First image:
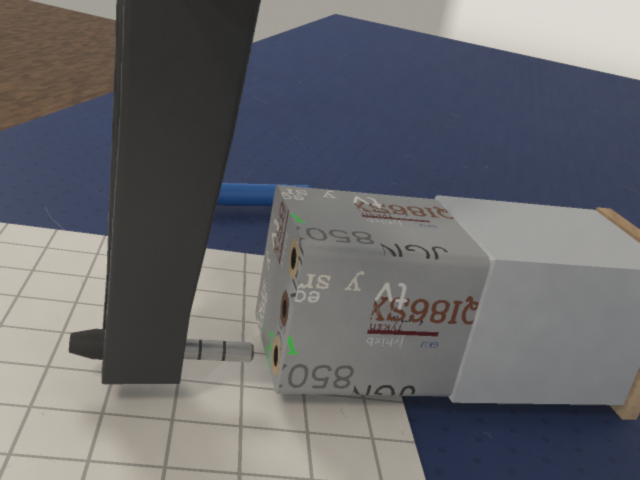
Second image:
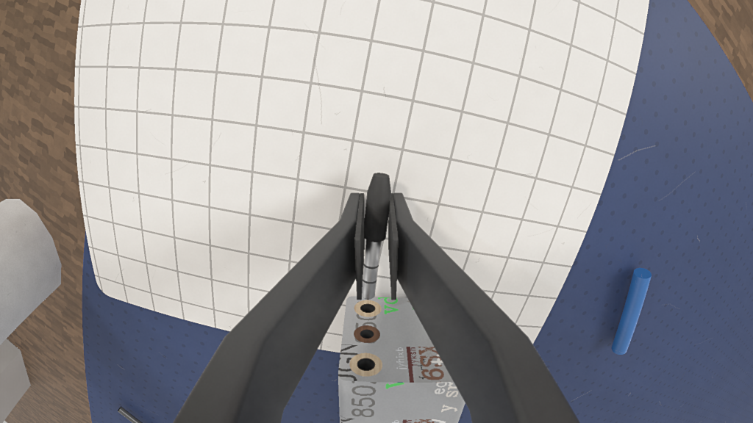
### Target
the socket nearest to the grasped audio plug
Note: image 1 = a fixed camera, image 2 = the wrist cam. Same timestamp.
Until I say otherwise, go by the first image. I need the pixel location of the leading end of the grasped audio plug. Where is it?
(253, 352)

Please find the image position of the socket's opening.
(275, 355)

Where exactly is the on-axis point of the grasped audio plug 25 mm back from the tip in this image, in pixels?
(173, 348)

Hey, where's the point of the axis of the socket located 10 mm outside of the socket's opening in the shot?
(245, 355)

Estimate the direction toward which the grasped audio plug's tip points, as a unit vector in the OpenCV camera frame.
[0.97, 0.08, 0.21]

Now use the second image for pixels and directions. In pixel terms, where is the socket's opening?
(367, 308)

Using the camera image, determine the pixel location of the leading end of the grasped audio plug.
(367, 296)

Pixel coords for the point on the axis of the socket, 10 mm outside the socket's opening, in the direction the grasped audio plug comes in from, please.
(368, 290)

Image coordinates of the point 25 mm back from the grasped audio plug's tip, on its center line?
(373, 247)

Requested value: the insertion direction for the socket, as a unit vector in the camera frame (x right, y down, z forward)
[-0.05, 0.92, 0.39]

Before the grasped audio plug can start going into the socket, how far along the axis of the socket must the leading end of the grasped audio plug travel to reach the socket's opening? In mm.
8 mm

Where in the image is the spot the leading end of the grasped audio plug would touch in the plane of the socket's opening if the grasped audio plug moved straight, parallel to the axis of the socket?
(366, 310)

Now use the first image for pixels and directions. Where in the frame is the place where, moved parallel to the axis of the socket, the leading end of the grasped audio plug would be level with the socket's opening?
(276, 353)

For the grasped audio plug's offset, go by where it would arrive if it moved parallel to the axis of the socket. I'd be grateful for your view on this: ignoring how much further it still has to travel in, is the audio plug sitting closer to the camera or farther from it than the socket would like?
closer

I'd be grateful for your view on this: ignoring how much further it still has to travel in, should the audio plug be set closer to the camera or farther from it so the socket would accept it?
farther

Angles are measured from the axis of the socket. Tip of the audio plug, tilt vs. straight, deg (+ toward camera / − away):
2.9°

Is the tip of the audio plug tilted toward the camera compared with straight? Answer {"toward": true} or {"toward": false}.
{"toward": true}

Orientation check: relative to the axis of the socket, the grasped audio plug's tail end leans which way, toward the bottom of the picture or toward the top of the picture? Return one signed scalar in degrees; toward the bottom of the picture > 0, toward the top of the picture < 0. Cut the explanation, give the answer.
-1.3

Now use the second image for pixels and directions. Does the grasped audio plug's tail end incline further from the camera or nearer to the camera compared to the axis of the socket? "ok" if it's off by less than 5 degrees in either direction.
ok
